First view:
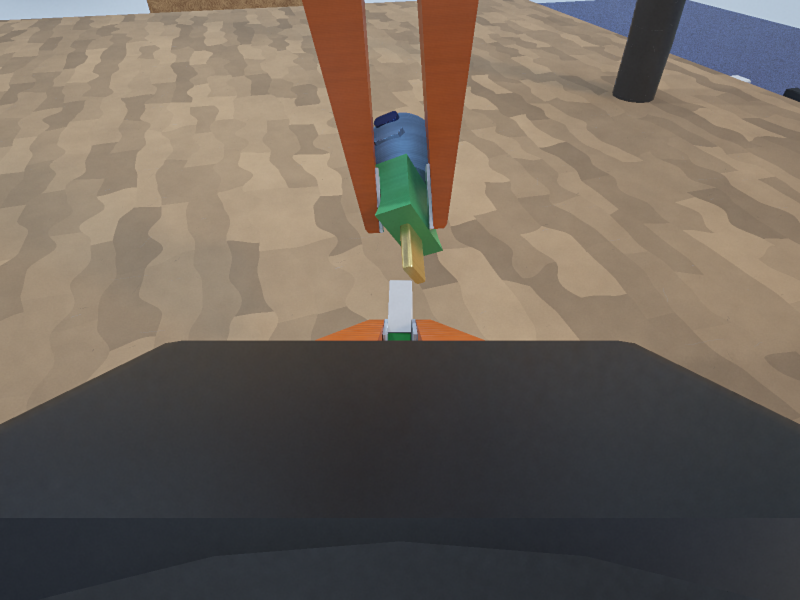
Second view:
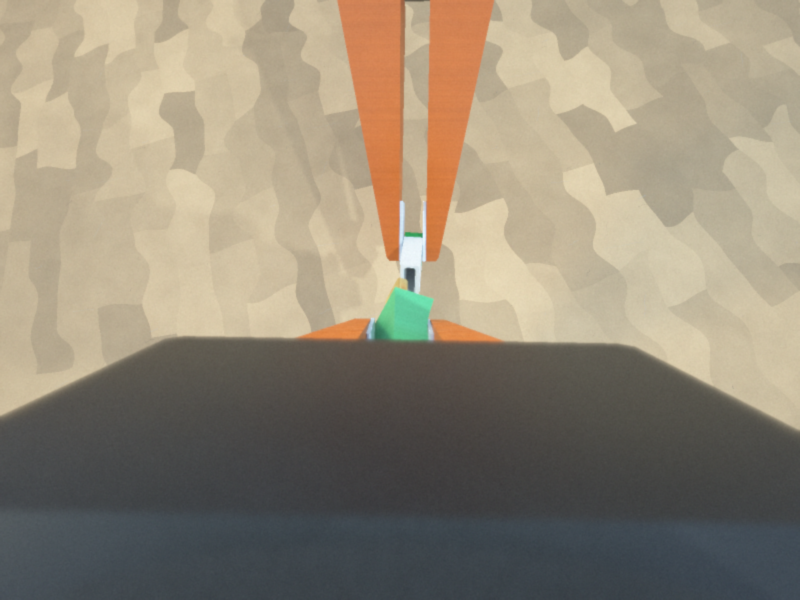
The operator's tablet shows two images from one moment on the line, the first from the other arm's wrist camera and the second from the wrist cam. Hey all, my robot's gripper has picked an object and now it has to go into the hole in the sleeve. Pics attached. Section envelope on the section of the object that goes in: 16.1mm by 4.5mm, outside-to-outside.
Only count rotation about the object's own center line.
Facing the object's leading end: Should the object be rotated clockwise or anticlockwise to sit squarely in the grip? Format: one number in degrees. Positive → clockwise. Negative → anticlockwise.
+22
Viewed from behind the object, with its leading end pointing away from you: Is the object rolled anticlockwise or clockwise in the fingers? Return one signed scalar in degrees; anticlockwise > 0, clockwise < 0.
-22
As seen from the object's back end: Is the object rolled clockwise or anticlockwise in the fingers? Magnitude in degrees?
Clockwise, 22°
